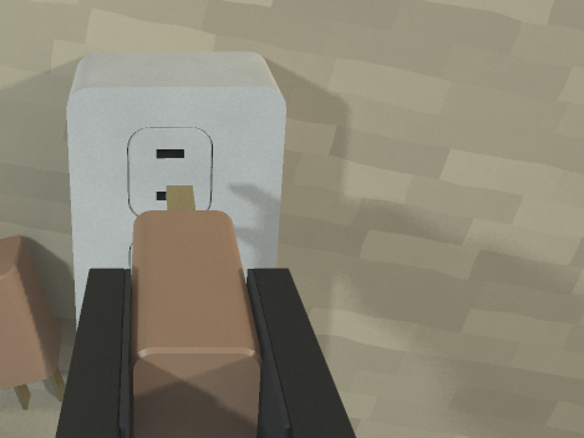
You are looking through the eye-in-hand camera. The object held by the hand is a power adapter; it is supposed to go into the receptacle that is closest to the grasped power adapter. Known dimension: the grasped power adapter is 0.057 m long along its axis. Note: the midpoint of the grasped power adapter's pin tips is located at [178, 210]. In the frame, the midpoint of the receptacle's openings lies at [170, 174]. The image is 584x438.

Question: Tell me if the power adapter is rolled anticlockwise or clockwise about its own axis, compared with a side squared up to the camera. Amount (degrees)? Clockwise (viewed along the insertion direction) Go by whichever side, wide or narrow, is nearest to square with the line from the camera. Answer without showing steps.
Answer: clockwise, 5 degrees

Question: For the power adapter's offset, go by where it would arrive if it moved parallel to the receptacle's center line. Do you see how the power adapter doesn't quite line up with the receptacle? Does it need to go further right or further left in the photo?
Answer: It needs to go further left.

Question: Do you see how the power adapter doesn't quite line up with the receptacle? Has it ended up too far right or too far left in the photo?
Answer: It's ended up too far right.

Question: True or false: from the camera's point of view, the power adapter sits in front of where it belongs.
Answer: True

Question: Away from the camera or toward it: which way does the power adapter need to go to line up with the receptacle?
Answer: away

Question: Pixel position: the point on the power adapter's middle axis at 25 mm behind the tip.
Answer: [184, 277]

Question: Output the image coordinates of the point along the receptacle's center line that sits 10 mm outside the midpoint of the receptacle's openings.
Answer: [171, 194]

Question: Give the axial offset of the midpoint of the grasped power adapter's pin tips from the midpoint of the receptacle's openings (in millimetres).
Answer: 19 mm

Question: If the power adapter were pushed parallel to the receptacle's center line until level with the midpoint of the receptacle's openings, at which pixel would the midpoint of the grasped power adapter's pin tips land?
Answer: [175, 171]
